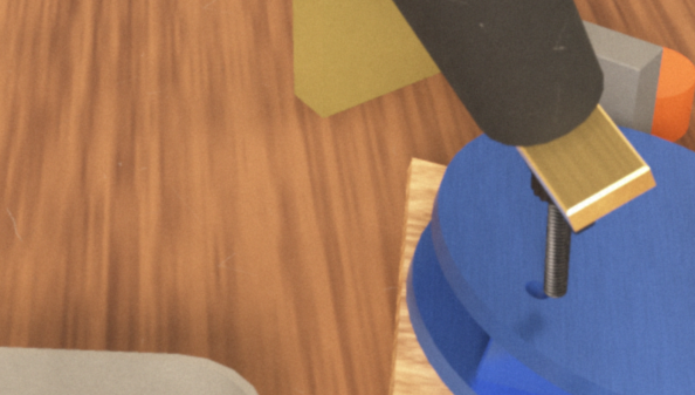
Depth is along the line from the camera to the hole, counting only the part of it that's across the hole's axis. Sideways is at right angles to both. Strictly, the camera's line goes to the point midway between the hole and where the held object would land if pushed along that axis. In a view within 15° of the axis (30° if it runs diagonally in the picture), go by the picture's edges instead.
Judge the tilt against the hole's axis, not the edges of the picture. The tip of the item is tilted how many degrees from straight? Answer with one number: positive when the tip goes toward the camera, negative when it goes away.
-10°

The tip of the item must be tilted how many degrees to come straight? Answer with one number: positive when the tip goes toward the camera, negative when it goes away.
+10°

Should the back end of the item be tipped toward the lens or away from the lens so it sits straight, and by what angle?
Away from the lens, 10°

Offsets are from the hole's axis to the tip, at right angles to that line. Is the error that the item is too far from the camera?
No

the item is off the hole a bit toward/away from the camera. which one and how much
toward, 4.0 mm

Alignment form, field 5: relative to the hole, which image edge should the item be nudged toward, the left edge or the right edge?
Left edge

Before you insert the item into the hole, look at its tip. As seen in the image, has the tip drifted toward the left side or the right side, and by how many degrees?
The right side, 14 degrees

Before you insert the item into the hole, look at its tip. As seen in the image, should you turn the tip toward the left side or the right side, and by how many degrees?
The left side, 14 degrees
